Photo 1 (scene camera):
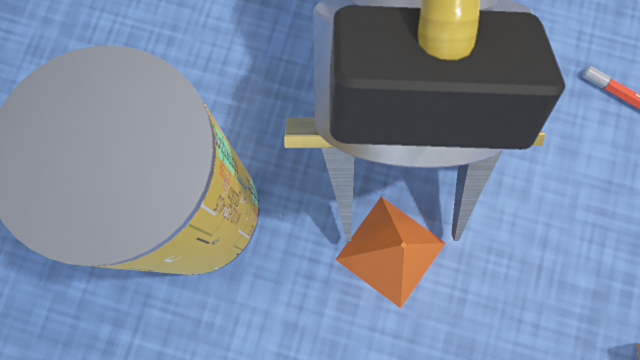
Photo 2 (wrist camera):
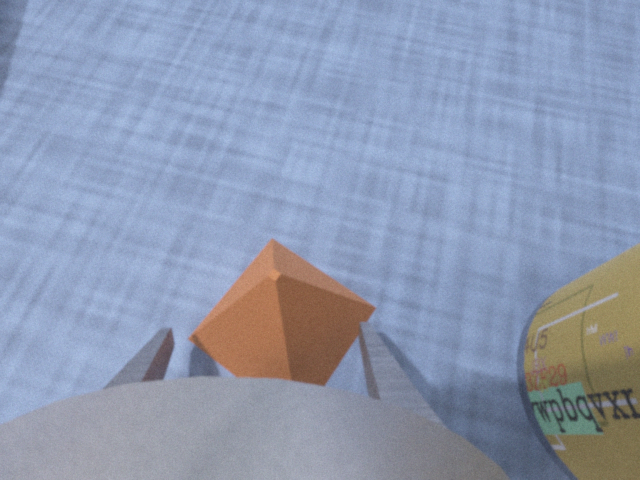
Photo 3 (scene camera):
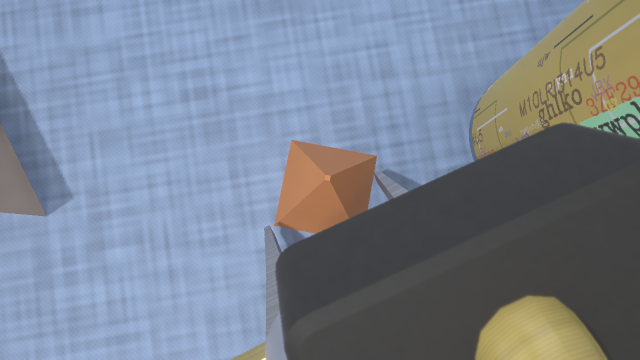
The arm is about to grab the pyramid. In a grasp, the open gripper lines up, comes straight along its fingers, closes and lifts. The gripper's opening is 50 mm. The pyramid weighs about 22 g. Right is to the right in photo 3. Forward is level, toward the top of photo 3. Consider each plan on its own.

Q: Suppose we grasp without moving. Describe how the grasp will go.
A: It slips out of the fingers as they lift.

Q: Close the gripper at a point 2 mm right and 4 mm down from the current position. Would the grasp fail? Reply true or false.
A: true

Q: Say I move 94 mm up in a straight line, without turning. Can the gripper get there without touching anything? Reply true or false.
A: true

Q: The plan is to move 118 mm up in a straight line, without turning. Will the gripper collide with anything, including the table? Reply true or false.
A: false

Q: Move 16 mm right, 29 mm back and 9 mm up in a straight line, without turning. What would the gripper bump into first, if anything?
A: Nothing
